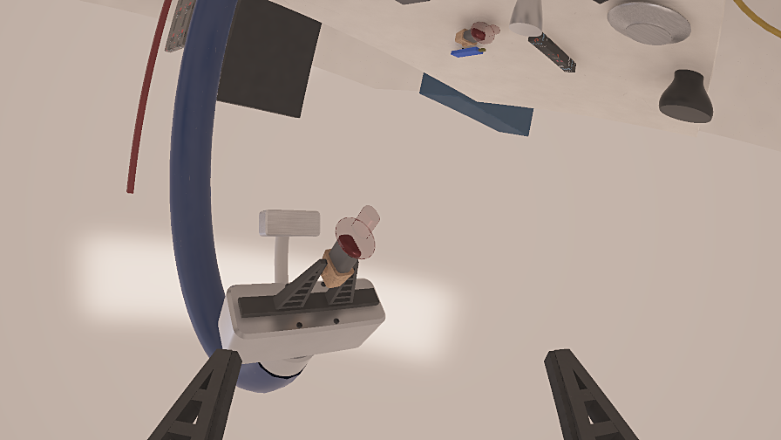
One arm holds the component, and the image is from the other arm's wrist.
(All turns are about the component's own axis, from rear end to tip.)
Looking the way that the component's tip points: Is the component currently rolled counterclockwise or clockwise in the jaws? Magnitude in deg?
clockwise, 8°
